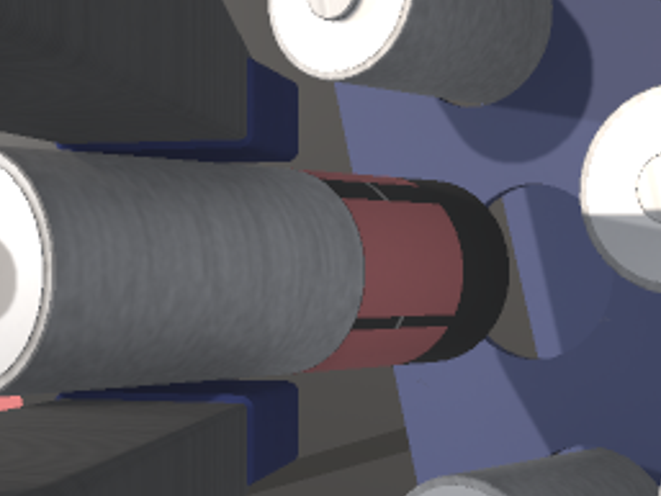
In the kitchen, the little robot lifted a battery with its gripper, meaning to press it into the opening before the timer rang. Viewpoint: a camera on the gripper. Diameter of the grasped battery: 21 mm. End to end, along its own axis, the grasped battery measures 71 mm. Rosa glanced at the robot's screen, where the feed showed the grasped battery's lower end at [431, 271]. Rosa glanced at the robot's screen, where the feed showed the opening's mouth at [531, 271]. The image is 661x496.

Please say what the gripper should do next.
It's lined up and straight, so guide it straight in.
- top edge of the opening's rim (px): [531, 183]
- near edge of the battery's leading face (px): [511, 271]
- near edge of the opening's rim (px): [613, 271]
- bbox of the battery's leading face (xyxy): [357, 181, 510, 361]
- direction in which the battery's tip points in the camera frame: [0.67, 0.00, 0.75]
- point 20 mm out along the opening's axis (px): [446, 271]
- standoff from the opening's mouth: 23 mm
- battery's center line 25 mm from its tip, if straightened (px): [299, 271]
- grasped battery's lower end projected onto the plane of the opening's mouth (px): [531, 271]
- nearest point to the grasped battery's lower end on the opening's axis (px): [430, 271]
